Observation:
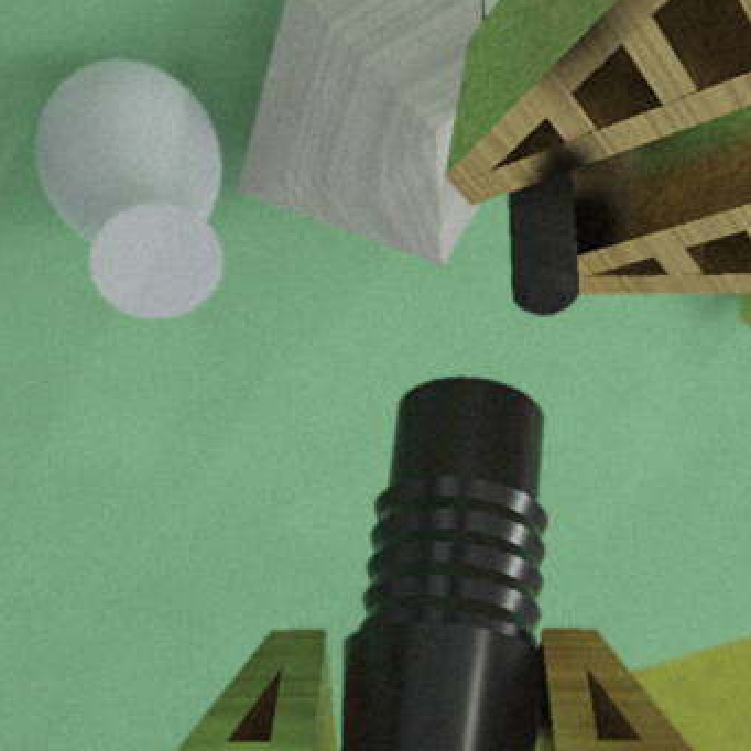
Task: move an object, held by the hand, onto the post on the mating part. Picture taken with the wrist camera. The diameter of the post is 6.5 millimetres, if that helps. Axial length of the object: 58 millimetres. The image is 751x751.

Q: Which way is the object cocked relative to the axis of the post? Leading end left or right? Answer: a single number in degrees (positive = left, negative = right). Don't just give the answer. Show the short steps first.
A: Leading end at [471, 414]
20 mm back along its center line: [450, 621]
If it were straight, that would be at [474, 611]
The difference has a component of 26.2 px left
At about 11.87 px/mm, that's 26.2 / 11.87 = 2.2 mm
Its back end leans asin(2.2 / 20) = 6° that way, so its leading end points right
=> -6
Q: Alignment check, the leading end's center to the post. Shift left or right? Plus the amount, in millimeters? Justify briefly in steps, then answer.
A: Leading end at [471, 414], post at [546, 302]
Gap along the axis ≈ 12.7 mm
Pushed straight on, it lands at [468, 305]
Its miss has a component of 77.5 px left
Scale that way ≈ 10.52 px/mm
Offset = 77.5 / 10.52 = 7.4 mm
=> Right, 7.4 mm
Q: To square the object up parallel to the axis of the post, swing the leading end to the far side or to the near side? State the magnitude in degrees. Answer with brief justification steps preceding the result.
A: If it were straight, the object would be seen about 54° from end-on
It's seen about 60° from end-on
Its back end leans 60 - 54 = 6° to the far side, so its leading end points to the near side
=> Far side, 6°
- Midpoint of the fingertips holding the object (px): [434, 703]
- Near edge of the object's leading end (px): [465, 374]
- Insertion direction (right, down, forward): [0.00, -0.90, 0.43]
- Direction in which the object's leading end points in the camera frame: [0.10, -0.94, 0.32]
